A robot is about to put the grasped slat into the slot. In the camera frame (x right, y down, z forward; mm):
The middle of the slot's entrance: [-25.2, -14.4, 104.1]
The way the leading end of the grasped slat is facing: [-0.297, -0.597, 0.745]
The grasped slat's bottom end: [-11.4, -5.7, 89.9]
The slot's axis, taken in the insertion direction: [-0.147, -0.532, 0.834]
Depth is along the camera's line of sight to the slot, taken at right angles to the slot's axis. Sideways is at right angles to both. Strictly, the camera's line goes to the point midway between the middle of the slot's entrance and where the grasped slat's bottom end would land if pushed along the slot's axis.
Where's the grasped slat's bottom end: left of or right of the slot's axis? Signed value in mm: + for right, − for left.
11.1
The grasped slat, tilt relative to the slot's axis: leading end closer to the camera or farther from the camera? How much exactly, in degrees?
Closer, 5°
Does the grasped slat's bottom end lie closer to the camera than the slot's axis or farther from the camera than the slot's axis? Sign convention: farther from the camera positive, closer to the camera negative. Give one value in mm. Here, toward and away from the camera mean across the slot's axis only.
-1.7
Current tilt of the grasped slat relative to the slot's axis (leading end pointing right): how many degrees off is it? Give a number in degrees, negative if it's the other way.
-9
